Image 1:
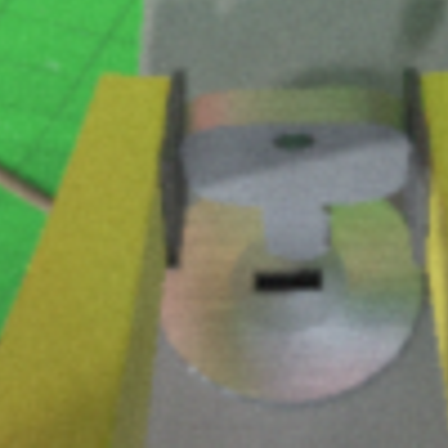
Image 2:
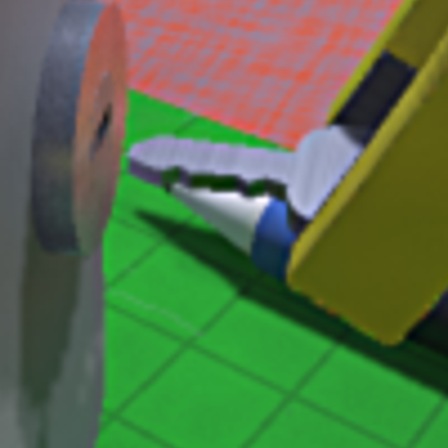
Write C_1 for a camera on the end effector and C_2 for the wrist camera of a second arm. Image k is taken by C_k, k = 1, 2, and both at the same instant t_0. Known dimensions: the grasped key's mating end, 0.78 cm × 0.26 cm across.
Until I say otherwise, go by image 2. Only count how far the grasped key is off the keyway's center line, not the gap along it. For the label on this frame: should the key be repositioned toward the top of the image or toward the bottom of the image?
Top

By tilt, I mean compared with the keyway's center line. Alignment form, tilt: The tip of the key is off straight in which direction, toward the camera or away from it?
The tip is off straight by 2° away from the camera.
